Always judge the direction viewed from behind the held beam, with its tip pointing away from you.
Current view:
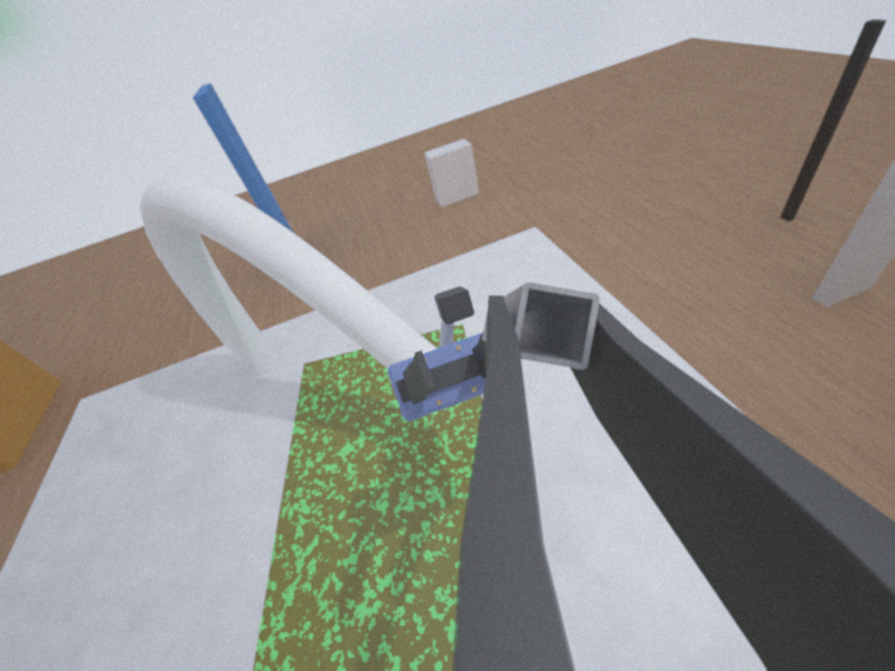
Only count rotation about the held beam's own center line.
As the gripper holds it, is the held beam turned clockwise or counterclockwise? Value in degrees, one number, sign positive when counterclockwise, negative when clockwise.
-10
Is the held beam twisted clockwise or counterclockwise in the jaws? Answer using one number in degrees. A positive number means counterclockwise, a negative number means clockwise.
-10
